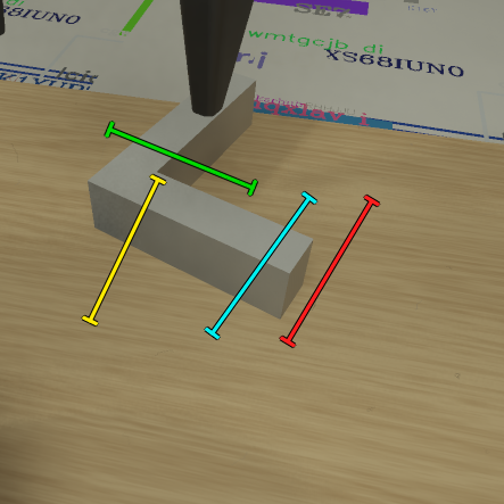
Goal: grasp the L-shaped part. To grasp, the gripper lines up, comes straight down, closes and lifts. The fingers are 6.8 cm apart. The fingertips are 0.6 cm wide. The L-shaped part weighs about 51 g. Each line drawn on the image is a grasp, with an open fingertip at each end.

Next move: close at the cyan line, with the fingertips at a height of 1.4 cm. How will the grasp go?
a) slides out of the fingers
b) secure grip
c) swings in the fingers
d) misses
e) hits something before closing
b
